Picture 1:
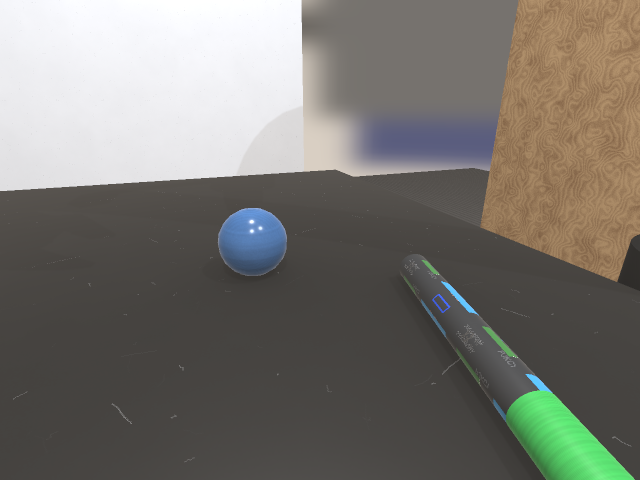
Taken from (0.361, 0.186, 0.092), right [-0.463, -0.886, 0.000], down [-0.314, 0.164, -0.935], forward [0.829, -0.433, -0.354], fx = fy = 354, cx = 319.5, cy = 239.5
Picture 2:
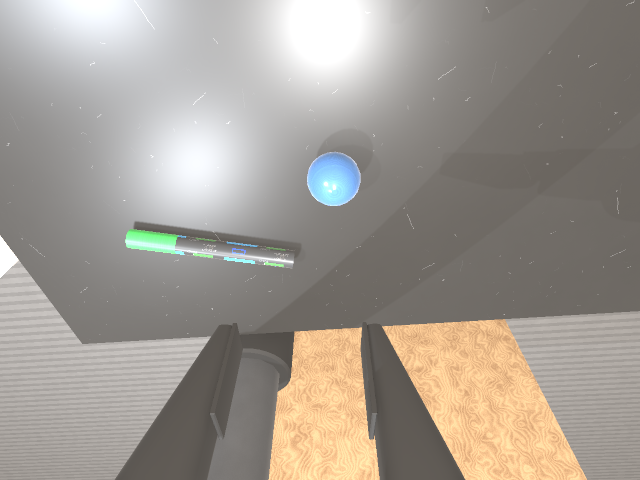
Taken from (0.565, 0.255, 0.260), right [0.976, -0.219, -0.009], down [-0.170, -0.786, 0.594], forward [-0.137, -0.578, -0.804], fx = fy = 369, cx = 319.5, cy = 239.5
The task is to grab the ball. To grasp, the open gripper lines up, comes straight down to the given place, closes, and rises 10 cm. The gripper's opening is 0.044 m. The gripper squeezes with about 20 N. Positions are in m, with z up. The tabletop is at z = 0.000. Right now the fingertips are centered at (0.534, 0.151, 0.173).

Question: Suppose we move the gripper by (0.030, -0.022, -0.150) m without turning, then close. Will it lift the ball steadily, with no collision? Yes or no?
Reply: No
